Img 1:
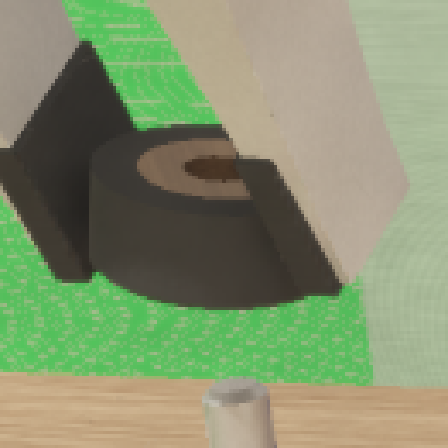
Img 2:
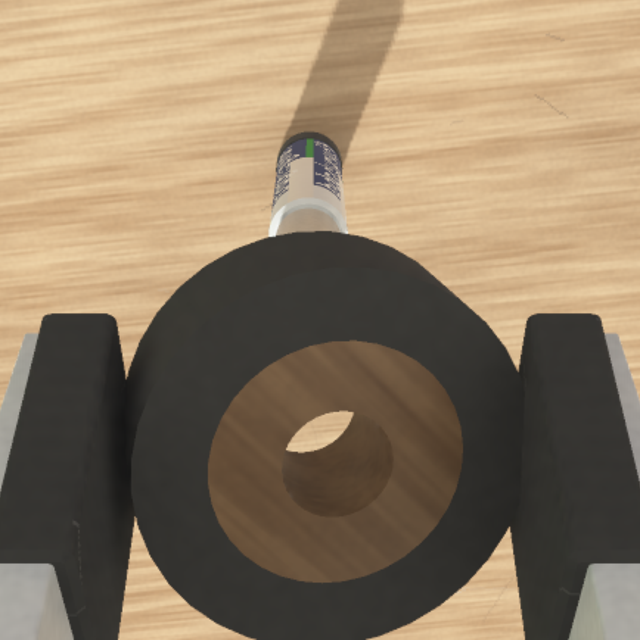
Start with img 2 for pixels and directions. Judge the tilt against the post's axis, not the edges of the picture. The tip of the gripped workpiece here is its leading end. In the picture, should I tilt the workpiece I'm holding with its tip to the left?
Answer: No

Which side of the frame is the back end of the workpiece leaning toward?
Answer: Right

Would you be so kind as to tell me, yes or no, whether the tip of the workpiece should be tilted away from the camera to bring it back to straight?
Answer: No

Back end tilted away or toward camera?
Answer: toward
